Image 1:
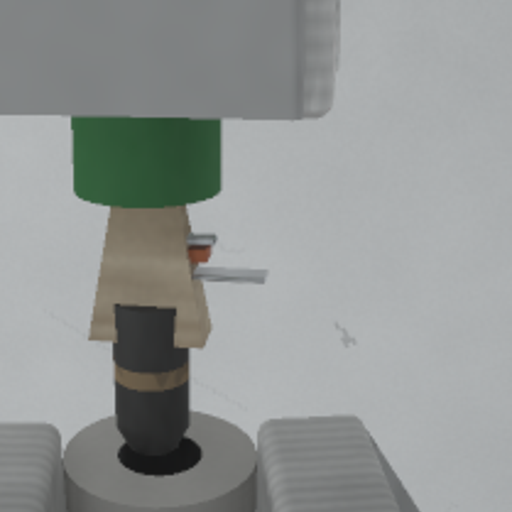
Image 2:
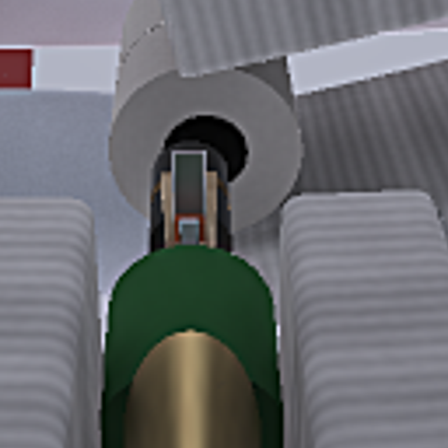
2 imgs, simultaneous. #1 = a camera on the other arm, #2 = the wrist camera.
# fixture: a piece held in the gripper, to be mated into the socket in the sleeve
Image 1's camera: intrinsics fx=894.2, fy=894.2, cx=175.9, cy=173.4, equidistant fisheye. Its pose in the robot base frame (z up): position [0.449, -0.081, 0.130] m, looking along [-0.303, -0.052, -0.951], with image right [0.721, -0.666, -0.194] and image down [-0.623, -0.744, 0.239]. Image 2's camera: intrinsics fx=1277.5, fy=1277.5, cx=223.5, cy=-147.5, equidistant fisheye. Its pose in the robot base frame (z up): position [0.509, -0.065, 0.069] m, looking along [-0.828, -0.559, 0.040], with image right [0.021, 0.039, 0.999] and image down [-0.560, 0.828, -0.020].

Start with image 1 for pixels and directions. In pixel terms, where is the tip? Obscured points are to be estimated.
[153, 443]
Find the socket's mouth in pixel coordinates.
[160, 453]
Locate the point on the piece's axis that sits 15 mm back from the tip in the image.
[149, 267]
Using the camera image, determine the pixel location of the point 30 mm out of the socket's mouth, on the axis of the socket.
[152, 69]
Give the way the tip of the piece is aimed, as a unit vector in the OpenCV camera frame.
[0.01, 0.97, 0.23]
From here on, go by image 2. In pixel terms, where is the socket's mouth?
[205, 153]
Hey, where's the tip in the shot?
[189, 163]
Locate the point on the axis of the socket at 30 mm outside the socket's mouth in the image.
[213, 387]
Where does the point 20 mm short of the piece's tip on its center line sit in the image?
[191, 305]
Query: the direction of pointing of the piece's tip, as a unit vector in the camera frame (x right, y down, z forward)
[-0.03, -0.24, 0.97]
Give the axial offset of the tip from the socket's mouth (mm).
0.2
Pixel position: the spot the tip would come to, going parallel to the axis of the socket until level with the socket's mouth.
[189, 162]
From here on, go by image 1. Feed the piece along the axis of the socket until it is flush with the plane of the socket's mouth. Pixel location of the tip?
[153, 445]
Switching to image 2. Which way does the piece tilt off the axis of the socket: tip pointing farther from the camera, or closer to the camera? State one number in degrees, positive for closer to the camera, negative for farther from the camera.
0
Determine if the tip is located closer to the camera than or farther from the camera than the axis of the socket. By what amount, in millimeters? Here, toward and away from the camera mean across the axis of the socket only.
0.8 mm farther
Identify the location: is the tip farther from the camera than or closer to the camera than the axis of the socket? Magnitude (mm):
0.8 mm farther
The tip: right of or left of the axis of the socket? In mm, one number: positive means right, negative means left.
-1.2
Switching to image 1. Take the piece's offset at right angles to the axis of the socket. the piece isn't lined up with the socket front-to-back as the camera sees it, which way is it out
back, away from the camera
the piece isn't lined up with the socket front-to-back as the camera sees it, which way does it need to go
forward, toward the camera
